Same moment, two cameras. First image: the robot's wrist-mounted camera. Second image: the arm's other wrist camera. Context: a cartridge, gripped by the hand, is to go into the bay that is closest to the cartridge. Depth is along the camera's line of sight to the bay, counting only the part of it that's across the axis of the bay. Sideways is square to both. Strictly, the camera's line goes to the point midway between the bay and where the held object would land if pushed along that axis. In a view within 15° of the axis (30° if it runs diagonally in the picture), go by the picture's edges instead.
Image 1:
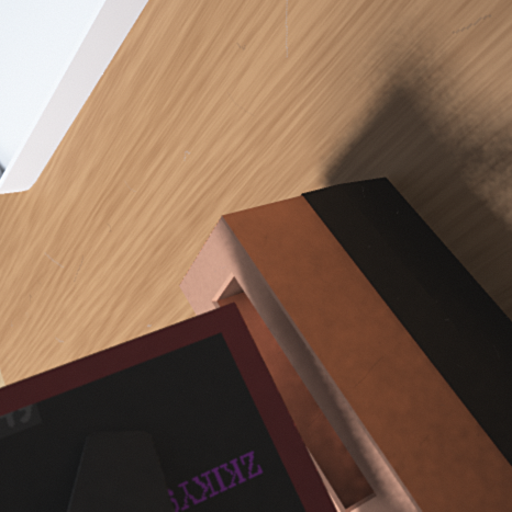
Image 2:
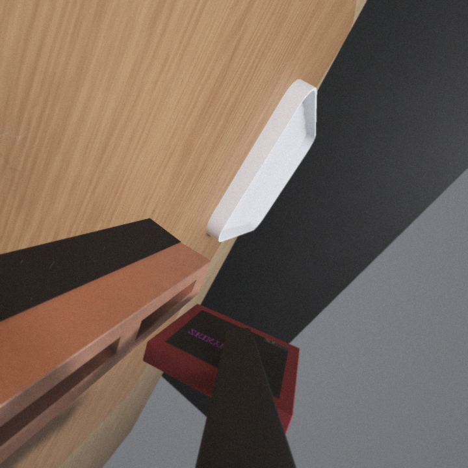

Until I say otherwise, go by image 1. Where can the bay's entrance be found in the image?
[283, 386]

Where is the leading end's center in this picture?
[283, 422]

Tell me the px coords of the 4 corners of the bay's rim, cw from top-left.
[231, 276], [372, 493], [342, 511], [214, 301]

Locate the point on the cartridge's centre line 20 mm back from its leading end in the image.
[178, 469]

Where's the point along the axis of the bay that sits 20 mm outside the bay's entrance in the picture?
[195, 424]

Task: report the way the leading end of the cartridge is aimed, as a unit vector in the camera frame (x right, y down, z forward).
[0.91, -0.26, 0.33]

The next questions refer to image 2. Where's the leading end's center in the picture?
[174, 327]

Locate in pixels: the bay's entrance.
[171, 304]

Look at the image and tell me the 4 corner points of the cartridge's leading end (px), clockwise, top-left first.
[147, 341], [196, 303], [192, 317], [142, 360]

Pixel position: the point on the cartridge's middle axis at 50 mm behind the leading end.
[282, 378]

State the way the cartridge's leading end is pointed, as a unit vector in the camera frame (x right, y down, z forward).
[-0.91, -0.31, 0.26]

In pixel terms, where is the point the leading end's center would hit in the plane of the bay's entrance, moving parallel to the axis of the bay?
[161, 317]

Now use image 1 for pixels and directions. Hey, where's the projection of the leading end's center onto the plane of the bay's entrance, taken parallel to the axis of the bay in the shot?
[315, 407]

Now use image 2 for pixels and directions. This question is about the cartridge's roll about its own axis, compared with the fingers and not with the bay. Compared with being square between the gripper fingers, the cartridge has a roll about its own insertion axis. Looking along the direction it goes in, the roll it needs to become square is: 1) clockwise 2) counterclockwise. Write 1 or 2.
2

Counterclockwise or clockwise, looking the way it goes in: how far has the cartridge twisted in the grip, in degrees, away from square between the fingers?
clockwise, 28 degrees

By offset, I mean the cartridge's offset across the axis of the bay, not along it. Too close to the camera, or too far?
Too close.

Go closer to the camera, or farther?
Farther.

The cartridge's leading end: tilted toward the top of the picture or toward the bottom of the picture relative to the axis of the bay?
down

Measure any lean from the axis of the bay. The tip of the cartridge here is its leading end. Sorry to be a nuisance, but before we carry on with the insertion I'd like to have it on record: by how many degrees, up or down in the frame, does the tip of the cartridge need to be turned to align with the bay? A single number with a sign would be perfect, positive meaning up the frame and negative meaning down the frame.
+9°

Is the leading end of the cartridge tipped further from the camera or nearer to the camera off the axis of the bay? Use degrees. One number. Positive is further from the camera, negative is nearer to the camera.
5

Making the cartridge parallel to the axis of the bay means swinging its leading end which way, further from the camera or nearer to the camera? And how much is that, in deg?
nearer, 5 degrees

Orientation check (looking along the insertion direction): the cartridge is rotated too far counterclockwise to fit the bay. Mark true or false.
False

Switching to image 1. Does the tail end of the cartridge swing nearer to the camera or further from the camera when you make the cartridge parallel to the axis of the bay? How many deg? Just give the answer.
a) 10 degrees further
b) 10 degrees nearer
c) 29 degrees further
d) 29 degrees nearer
b
